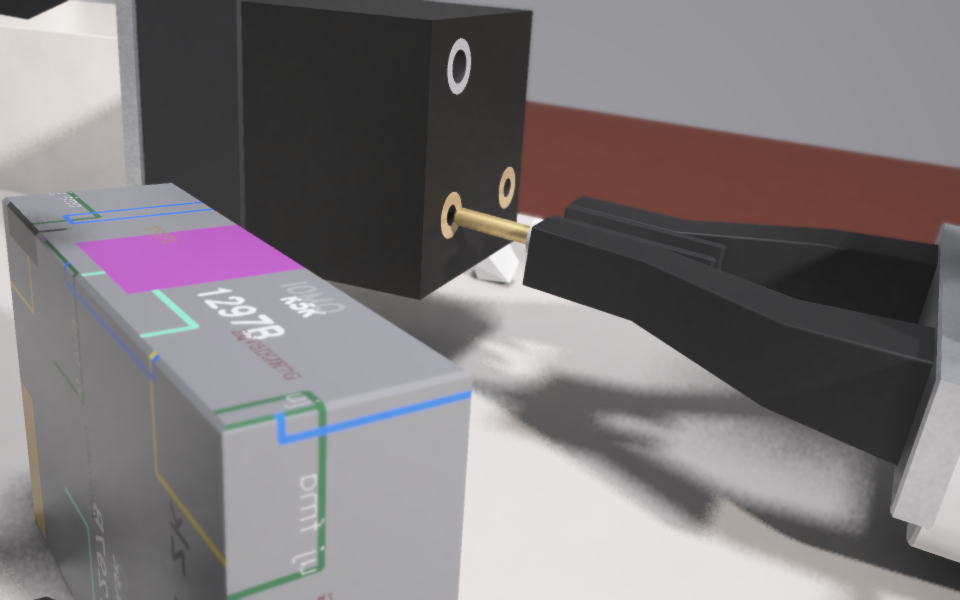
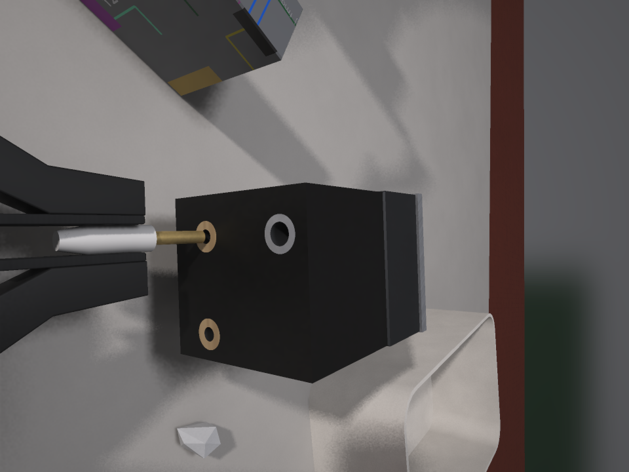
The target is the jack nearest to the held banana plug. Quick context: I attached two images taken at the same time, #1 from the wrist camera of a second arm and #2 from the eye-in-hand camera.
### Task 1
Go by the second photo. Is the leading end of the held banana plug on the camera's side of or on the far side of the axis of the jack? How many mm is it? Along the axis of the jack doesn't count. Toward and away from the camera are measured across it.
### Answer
camera's side, 0.2 mm
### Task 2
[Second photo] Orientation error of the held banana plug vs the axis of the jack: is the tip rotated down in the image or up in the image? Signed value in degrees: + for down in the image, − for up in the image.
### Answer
0.2
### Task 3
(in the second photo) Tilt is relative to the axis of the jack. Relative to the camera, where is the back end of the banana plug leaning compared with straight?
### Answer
Away from the camera
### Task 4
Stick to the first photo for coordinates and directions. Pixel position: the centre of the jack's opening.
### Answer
x=451, y=215
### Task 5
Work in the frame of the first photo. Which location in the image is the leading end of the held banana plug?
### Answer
x=456, y=215
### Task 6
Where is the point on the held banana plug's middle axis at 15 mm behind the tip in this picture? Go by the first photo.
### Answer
x=519, y=232
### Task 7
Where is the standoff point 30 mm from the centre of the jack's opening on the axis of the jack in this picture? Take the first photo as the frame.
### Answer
x=582, y=238
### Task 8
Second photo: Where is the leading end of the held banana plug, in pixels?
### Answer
x=203, y=236
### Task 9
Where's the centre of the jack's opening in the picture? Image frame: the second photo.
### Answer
x=205, y=236
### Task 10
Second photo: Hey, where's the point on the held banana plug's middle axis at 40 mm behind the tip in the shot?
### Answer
x=67, y=240
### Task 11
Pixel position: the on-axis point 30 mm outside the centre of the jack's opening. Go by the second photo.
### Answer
x=116, y=239
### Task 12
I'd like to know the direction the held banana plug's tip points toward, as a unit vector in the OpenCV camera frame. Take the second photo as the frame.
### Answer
[0.66, -0.02, 0.75]
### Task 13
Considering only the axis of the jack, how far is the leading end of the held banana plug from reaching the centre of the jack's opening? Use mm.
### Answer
1.2 mm
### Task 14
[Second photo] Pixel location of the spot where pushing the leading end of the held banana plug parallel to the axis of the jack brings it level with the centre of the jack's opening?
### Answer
x=206, y=236
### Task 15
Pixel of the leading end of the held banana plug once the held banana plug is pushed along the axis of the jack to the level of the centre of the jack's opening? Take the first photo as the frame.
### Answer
x=451, y=214
